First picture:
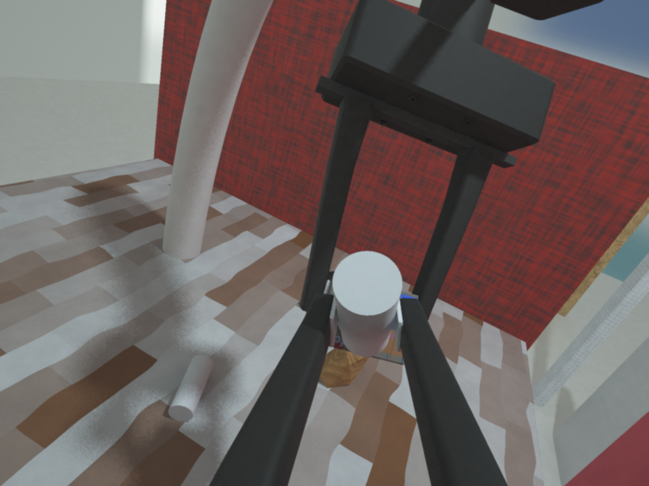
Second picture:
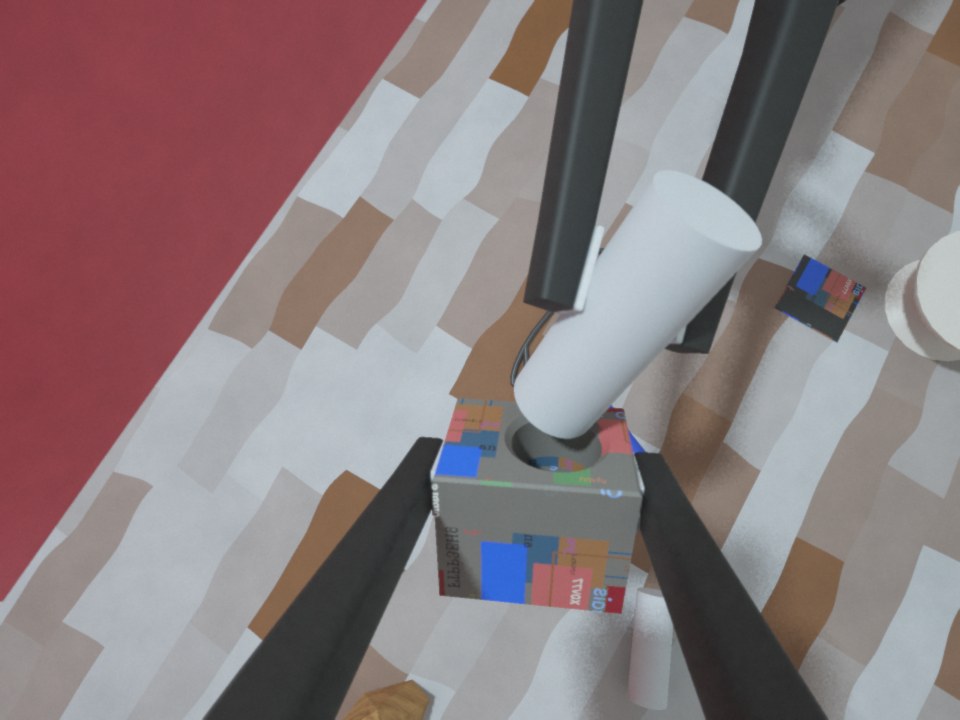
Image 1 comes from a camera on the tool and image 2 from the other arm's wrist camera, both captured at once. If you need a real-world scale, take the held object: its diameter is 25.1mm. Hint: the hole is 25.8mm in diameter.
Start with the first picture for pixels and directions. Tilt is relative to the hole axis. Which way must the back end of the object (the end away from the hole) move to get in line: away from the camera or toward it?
Away from the camera

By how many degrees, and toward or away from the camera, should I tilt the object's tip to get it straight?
25 degrees, toward the camera.

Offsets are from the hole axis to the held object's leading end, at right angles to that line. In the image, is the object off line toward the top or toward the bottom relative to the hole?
Toward the bottom

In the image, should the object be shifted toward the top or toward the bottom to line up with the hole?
Toward the top

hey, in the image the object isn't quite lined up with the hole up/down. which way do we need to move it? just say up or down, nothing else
up

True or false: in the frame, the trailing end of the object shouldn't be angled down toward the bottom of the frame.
False

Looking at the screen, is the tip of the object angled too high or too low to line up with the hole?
Too low

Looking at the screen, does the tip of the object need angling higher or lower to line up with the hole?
Higher
